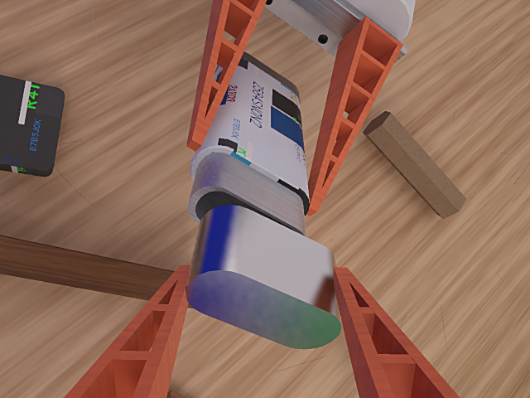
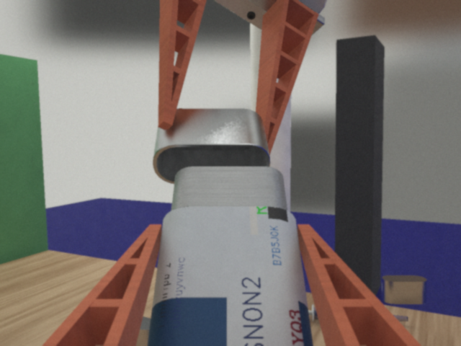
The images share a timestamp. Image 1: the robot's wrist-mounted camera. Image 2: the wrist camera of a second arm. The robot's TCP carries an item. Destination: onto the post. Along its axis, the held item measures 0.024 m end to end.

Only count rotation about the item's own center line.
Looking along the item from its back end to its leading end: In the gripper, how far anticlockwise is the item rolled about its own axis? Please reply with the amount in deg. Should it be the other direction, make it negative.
-31
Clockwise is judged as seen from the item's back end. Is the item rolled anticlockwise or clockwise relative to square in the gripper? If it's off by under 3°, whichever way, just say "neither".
Clockwise
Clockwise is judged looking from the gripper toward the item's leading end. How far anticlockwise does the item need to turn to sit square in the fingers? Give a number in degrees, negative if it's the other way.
31
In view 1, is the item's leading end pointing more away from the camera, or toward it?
Away
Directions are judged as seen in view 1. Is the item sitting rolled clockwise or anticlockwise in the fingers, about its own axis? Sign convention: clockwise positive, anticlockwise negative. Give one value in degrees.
31
